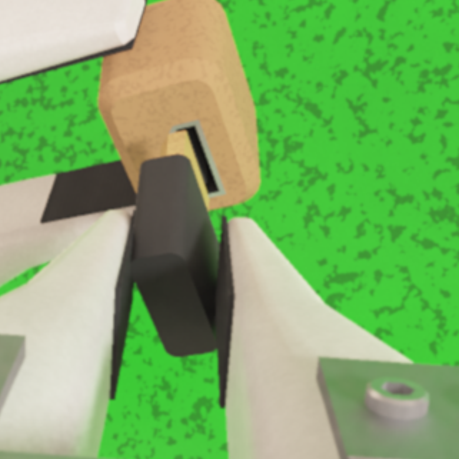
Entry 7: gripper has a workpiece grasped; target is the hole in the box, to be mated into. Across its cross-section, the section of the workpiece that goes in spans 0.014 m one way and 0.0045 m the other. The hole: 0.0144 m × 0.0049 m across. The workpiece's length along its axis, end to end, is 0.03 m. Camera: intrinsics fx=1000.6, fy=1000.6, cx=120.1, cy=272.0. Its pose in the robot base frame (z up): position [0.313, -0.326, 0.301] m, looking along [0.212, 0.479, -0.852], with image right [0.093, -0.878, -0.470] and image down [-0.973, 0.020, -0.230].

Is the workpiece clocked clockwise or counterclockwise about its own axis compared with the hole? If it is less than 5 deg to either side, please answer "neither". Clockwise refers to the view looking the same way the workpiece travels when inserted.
neither
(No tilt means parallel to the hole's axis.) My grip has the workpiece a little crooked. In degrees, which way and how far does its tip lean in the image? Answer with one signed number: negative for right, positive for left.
-2°
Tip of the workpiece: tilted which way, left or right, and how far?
2° to the right
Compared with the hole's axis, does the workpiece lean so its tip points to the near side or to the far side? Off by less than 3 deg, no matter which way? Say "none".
none
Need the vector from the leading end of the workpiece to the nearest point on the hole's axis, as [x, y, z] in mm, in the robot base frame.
[-1.9, -0.1, -3.7]
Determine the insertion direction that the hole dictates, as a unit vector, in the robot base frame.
[0.85, 0.27, -0.45]
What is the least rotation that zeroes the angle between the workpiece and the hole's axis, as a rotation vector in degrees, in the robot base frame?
[1, -1, 1]
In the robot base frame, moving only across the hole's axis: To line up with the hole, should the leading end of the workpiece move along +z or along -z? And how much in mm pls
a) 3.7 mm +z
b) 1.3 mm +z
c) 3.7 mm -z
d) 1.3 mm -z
c
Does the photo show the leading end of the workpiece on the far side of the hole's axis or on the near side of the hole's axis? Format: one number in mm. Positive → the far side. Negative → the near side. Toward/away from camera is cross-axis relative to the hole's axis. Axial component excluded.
-3.9
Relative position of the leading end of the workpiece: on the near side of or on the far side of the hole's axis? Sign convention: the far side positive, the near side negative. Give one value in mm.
-3.9
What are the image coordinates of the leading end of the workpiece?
(183, 167)
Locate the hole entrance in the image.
(193, 162)
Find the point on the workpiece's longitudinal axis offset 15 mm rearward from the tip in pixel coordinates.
(179, 233)
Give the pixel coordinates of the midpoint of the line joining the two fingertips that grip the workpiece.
(176, 258)
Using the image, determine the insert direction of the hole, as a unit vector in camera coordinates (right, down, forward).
[0.05, -0.72, 0.69]
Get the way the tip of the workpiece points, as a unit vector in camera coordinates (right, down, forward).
[0.09, -0.71, 0.70]
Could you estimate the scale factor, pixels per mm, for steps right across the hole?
6.2
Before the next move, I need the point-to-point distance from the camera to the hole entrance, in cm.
16.3 cm
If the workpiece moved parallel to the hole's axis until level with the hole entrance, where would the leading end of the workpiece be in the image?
(184, 143)
